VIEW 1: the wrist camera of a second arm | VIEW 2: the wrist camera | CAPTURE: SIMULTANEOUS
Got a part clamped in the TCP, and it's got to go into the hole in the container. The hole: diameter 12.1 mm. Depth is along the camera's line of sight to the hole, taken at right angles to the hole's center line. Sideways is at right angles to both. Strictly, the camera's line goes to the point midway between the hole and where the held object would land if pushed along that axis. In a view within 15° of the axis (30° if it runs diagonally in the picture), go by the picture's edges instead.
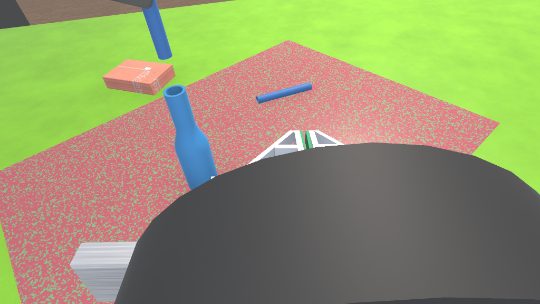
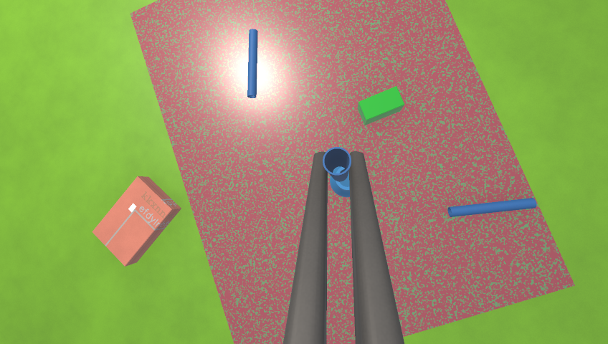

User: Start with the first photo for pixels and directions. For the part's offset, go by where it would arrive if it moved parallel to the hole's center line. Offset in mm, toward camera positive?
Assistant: -4.7 mm
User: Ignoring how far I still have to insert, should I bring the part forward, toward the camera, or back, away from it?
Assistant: I should bring it forward.
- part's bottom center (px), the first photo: [165, 56]
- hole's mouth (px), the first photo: [174, 90]
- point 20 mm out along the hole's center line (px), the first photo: [166, 65]
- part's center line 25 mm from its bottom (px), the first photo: [153, 18]
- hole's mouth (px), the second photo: [347, 177]
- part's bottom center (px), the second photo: [339, 173]
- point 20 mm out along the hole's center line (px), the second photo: [347, 176]
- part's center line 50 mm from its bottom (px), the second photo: [338, 166]
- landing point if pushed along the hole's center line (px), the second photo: [340, 175]
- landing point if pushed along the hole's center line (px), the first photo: [175, 87]
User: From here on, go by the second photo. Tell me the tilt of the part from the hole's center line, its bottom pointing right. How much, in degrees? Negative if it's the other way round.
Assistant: 0
